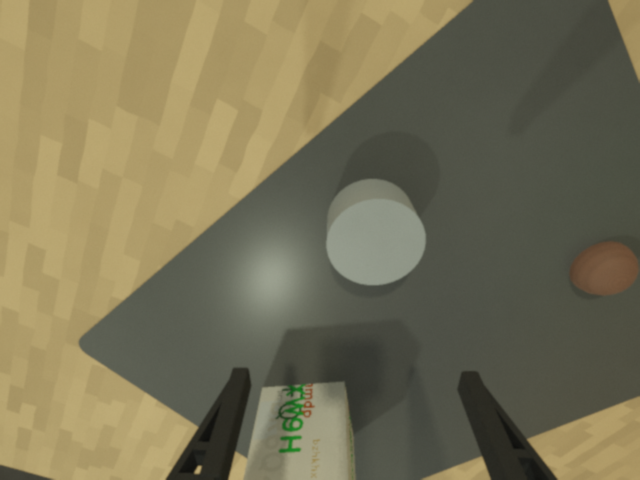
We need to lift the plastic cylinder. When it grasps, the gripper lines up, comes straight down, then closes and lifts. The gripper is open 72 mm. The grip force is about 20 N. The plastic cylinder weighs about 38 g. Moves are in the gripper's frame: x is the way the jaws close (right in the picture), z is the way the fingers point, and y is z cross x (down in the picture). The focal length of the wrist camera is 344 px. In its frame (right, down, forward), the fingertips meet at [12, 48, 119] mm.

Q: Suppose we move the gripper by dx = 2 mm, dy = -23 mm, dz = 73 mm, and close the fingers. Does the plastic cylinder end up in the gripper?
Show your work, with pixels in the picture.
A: Open fingertips: [278, 225] and [422, 225]
Their height above the table: 10 mm
Way in: clear.
The fingers overlap it by 17 mm from their tips.
Width at the pads: 44 mm
Once gripped, the pads press on it head-on.
Weight: about 38 g
Center of mass: [372, 231], 2 mm horizontally from the middle of where it's gripped
The pads can hold that.
Answer: Yes.
